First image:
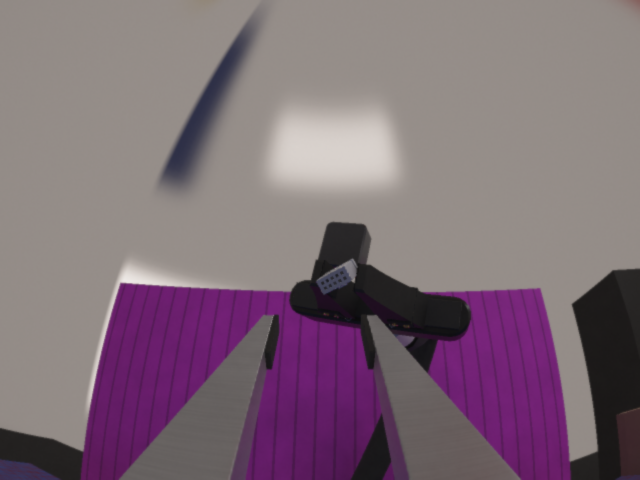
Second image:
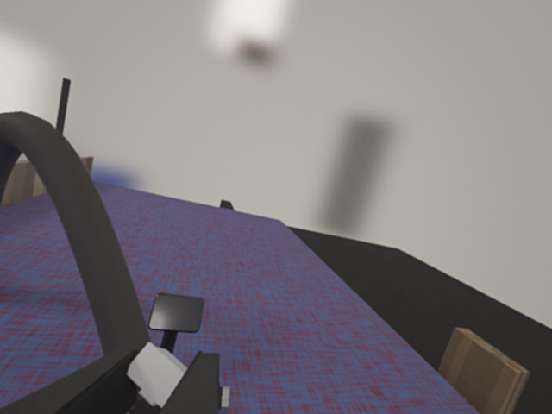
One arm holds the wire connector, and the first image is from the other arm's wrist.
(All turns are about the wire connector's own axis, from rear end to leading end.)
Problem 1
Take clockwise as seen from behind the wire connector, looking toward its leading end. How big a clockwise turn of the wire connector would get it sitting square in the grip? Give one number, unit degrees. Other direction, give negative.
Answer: -32
